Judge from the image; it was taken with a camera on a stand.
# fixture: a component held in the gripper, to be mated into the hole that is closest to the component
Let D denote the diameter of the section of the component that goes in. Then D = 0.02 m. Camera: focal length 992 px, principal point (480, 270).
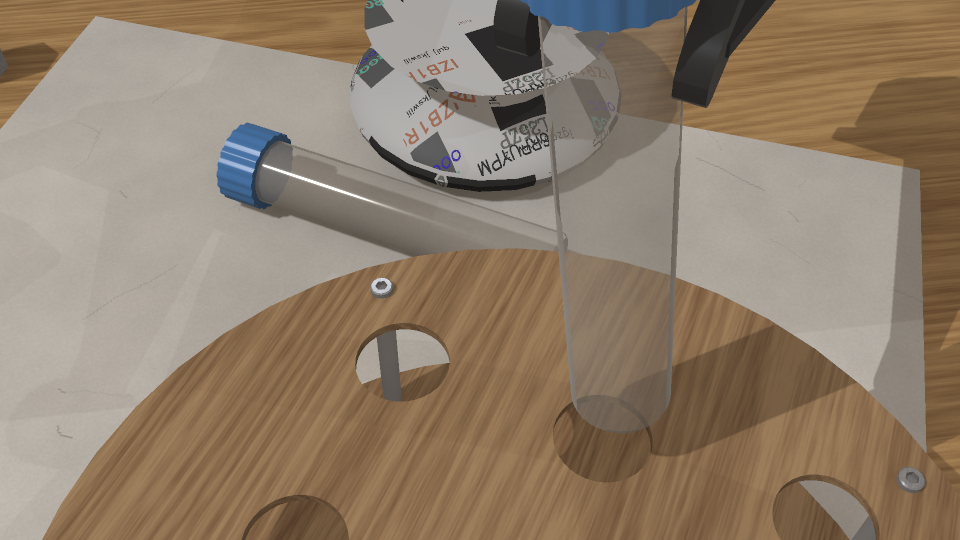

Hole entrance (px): (602, 437)
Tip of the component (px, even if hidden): (620, 393)
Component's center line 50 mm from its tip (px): (616, 221)
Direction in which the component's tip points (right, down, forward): [0.12, 0.66, 0.74]
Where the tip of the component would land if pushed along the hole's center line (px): (611, 430)
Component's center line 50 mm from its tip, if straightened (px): (658, 229)
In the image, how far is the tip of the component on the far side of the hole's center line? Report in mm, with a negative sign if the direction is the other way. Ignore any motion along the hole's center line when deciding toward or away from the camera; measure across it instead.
2.1
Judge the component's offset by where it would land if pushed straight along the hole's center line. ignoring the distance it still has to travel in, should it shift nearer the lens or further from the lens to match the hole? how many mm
nearer the lens, 2.1 mm
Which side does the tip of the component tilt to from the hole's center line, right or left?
Right
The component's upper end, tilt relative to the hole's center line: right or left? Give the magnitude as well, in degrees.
Left, 8°
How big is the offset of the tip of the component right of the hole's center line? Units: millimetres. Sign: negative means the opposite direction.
1.6
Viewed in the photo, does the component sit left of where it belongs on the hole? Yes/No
No
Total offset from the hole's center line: 2.7 mm
